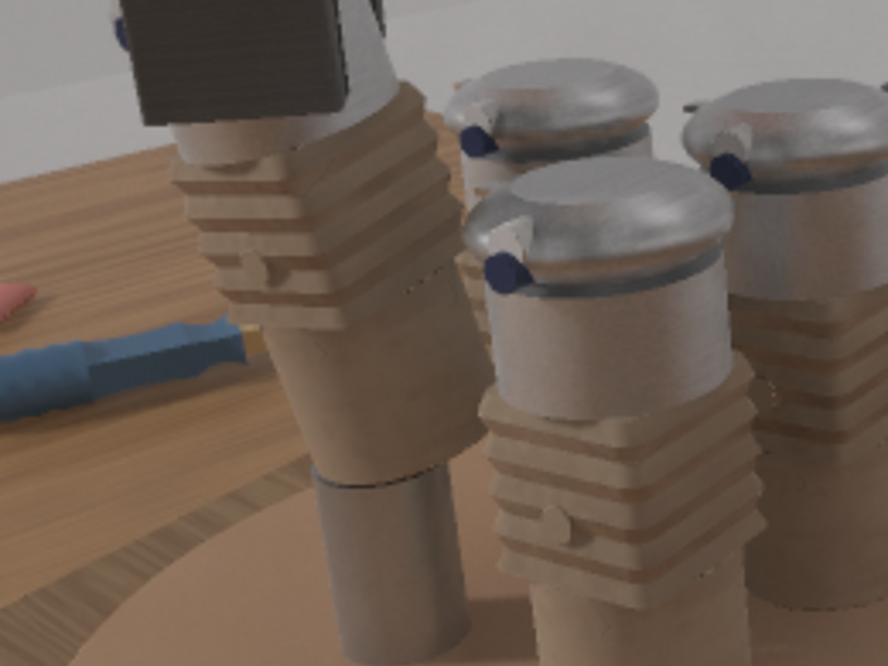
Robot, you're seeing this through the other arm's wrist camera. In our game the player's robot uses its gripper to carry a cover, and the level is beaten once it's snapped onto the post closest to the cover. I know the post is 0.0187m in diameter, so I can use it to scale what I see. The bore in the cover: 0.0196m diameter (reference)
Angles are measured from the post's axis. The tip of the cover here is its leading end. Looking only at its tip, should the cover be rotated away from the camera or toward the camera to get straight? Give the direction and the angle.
Toward the camera, 2°
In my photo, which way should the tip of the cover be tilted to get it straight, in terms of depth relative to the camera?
Toward the camera
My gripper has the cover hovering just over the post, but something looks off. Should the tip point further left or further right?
Further left.
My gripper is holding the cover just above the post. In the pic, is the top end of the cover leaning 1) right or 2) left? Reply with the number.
2
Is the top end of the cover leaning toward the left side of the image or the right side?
Left side
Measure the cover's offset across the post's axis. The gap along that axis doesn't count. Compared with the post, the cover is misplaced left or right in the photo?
Right
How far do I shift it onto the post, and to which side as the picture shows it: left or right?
5 mm to the left
